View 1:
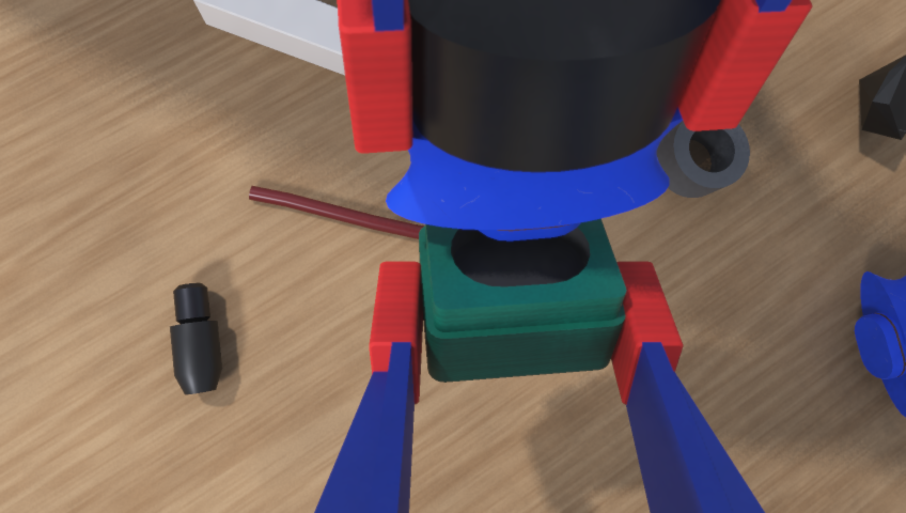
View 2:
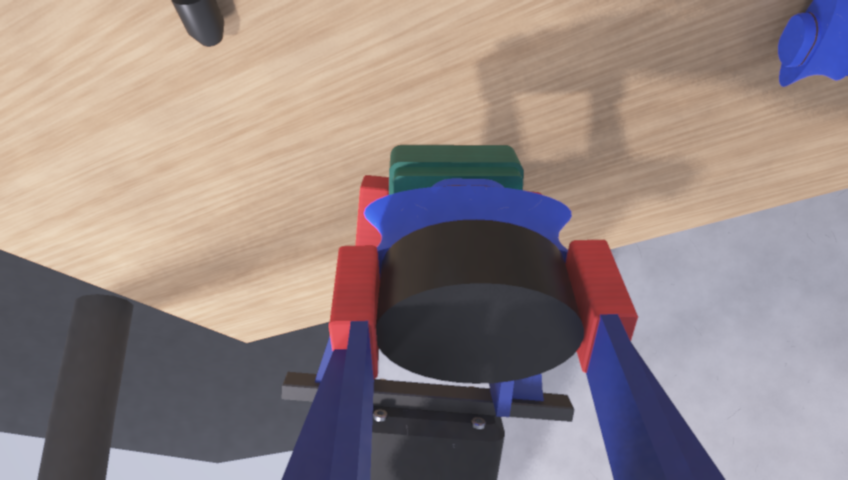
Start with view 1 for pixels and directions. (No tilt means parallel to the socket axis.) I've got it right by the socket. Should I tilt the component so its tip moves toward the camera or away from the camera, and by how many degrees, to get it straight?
Tip toward the camera, 10°
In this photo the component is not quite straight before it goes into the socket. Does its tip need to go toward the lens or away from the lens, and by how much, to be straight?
Toward the lens, 10°
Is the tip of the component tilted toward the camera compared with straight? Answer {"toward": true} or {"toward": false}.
{"toward": false}
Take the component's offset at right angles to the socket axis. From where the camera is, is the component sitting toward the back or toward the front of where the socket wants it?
back
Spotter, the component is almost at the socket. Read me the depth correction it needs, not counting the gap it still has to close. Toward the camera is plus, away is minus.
+8.1 mm
